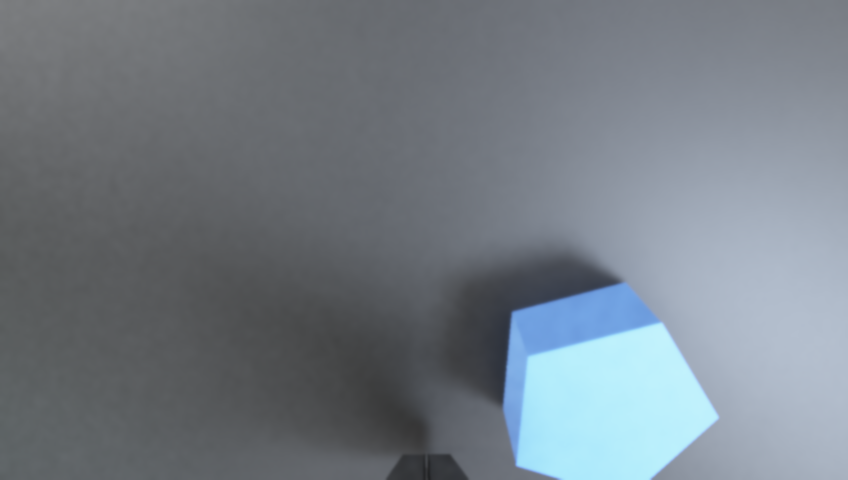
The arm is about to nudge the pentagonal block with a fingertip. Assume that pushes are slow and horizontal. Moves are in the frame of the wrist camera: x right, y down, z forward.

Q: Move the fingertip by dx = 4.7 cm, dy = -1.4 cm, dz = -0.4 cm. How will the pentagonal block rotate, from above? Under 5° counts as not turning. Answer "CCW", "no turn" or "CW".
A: CCW
